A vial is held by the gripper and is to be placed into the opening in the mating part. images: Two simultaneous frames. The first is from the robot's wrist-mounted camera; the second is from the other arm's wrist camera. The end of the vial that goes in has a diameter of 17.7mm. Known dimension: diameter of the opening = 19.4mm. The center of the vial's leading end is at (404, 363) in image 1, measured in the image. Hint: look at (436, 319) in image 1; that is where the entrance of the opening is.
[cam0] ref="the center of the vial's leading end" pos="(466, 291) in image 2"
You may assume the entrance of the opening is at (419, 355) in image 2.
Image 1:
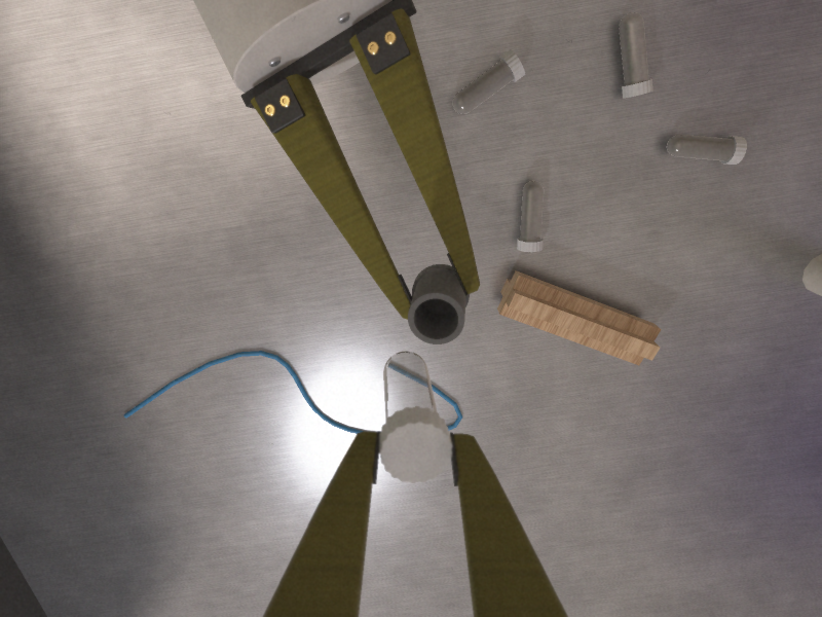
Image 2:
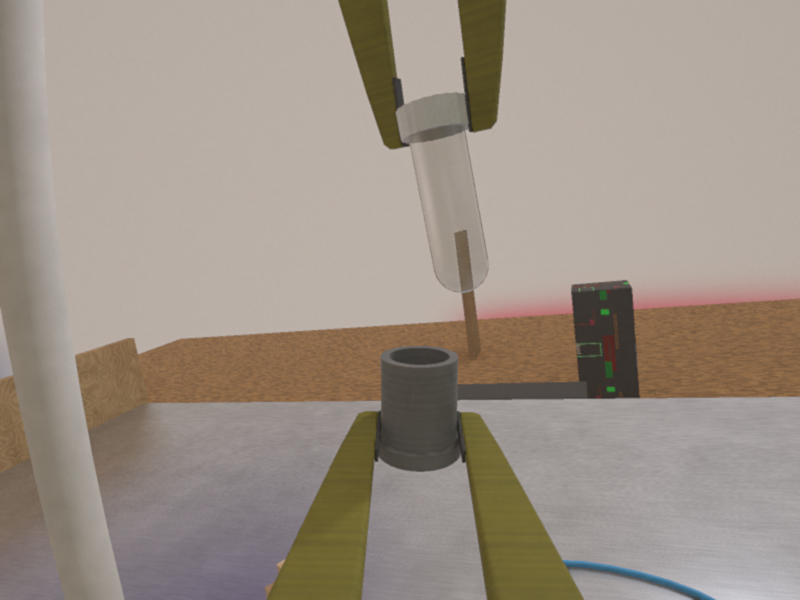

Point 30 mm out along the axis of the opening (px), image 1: (429, 353)
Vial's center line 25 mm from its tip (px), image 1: (408, 395)
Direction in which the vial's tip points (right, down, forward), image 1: [-0.07, -0.36, 0.93]
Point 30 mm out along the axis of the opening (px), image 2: (419, 261)
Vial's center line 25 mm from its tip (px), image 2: (451, 214)
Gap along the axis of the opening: 20.0 mm
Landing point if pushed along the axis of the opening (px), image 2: (464, 352)
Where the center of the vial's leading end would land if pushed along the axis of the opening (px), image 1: (410, 340)
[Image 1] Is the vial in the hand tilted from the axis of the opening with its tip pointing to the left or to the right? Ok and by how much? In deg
10 degrees left
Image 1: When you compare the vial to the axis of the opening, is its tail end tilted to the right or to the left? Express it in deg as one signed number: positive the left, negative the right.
-10
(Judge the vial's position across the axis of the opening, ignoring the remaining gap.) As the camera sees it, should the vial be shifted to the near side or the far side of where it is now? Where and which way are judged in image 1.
the near side
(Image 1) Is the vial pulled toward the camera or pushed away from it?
pushed
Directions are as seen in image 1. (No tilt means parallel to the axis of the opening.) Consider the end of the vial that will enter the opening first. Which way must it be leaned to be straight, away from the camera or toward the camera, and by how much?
Toward the camera, 5°
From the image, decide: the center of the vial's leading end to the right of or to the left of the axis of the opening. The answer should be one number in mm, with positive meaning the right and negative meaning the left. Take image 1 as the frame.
-9.0
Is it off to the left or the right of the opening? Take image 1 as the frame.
left
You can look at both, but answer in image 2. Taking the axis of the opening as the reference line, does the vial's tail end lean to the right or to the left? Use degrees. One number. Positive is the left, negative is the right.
12
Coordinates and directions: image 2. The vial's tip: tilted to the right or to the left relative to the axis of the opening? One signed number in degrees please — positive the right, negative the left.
12
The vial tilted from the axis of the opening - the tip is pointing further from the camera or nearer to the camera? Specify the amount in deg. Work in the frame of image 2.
1 degree nearer
